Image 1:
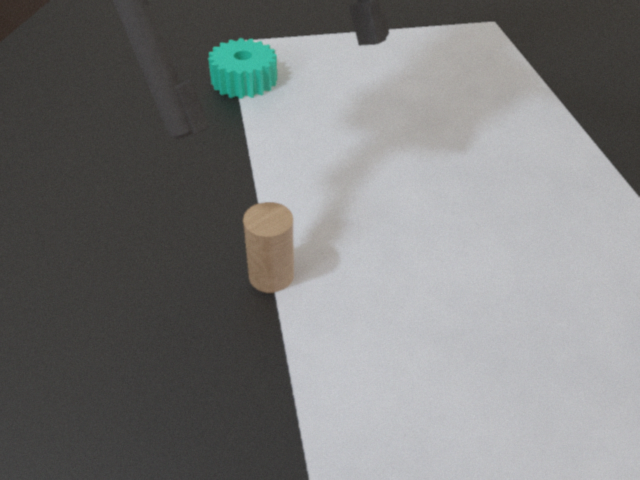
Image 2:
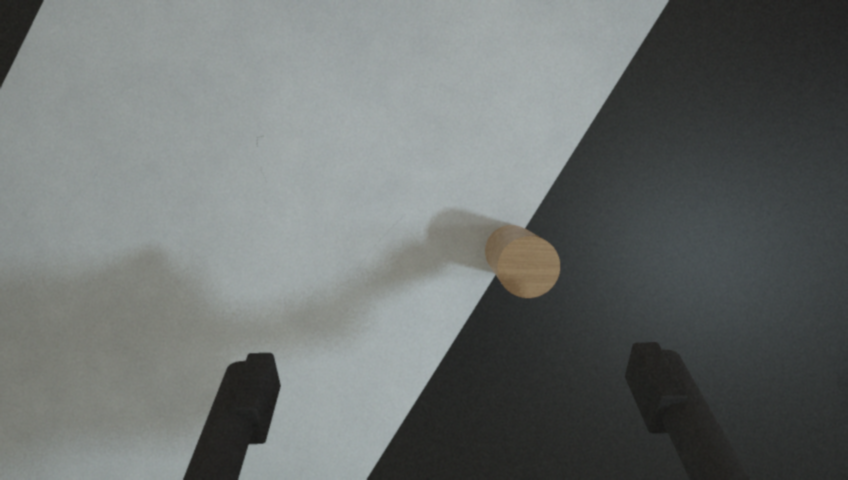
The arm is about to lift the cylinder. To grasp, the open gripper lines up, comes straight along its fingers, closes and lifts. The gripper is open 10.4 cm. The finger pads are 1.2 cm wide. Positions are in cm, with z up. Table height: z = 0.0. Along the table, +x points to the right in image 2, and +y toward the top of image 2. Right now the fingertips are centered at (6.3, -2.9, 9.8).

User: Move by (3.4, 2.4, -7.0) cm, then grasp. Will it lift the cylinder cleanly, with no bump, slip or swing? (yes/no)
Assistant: yes

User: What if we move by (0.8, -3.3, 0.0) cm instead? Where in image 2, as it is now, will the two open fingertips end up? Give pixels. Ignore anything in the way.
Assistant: (308, 473) and (649, 464)

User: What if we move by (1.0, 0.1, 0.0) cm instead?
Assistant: (313, 367) and (663, 357)
